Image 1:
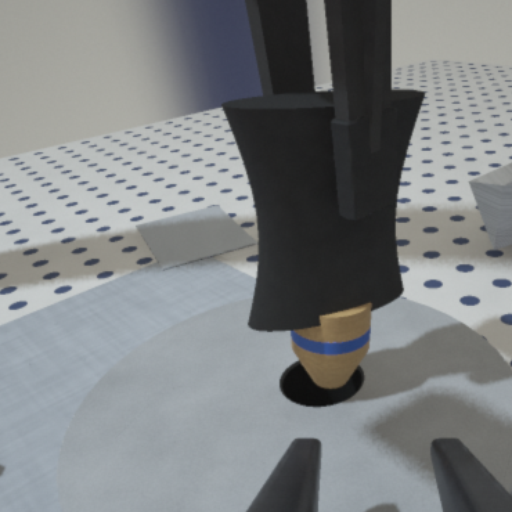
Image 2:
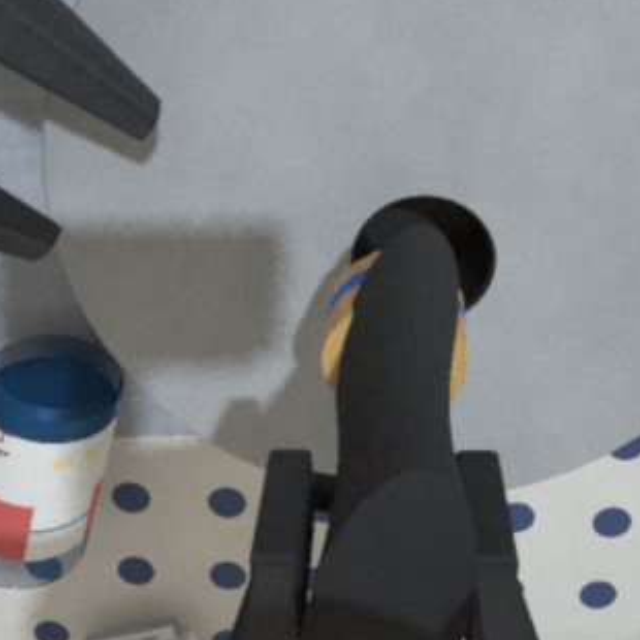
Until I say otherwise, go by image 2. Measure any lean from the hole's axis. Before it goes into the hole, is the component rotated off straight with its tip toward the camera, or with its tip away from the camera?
It's rotated with its tip toward the camera.

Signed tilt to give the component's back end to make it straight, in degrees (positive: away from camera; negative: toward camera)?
-5°

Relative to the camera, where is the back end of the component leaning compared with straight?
Away from the camera

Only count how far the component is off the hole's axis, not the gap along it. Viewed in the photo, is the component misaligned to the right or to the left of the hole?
Left

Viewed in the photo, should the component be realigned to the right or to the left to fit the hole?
Right

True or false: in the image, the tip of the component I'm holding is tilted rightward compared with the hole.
True
